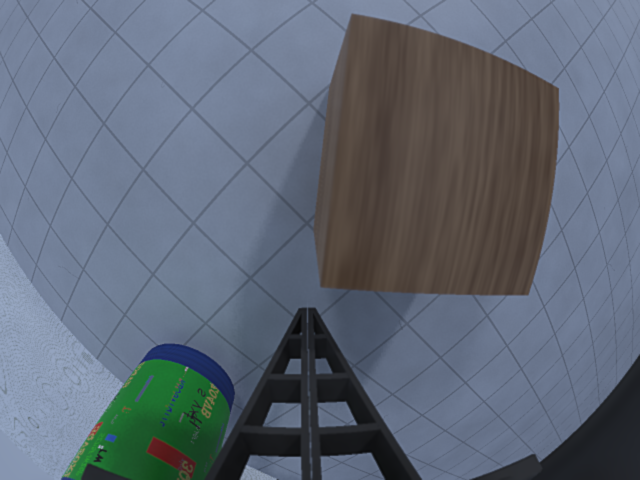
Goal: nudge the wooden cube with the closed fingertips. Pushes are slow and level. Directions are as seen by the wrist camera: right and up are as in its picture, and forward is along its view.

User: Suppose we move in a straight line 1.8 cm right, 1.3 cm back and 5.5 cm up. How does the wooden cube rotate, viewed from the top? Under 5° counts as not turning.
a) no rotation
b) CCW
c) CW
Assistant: c

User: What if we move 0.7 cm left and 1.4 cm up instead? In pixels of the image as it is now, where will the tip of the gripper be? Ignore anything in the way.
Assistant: (289, 281)

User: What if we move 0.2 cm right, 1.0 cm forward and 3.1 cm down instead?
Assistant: (313, 373)
